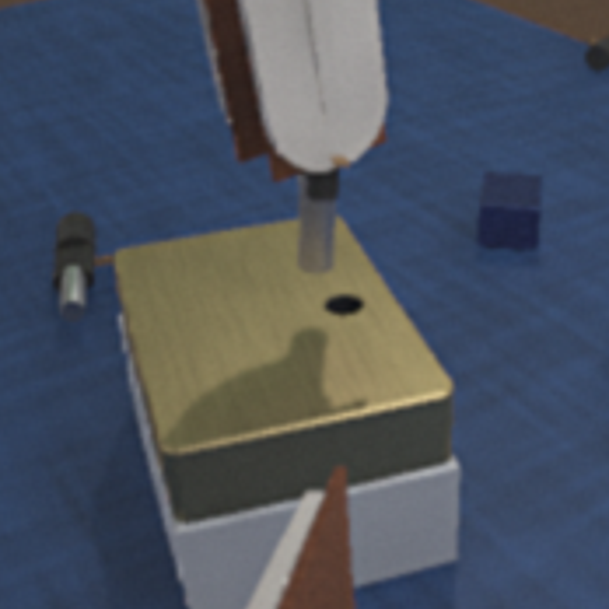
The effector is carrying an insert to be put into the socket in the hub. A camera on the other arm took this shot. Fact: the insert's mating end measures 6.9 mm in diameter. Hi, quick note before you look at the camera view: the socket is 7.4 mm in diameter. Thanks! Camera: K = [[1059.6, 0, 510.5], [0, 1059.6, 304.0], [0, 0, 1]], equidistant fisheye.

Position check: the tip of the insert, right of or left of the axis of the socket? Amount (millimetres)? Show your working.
Tip at (315, 266), socket at (344, 304)
Gap along the axis ≈ 10.7 mm
Pushed straight in, it lands at (317, 314)
Its miss has a component of 26.5 px left
Scale that way ≈ 5.05 px/mm
Offset = 26.5 / 5.05 = 5.2 mm
Final answer: left, 5.2 mm
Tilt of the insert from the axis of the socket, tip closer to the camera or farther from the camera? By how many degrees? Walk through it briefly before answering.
If it were straight, the insert would be seen about 60° from end-on
It's seen about 65° from end-on
Its back end leans 65 - 60 = 5° farther from the camera, so its tip points closer to the camera
Final answer: closer, 5°
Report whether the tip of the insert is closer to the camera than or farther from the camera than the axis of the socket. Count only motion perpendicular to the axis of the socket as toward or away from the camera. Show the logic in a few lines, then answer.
Tip at (315, 266), socket at (344, 304)
Gap along the axis ≈ 10.7 mm
Pushed straight in, it lands at (317, 314)
Its miss has a component of 8.4 px closer to the camera
Scale that way ≈ 2.71 px/mm
Offset = 8.4 / 2.71 = 3.1 mm
Final answer: closer
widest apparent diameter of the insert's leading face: 36 px
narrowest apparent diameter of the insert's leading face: 15 px
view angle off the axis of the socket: 58°
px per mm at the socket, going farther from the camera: 2.7
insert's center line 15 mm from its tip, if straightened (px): (313, 196)
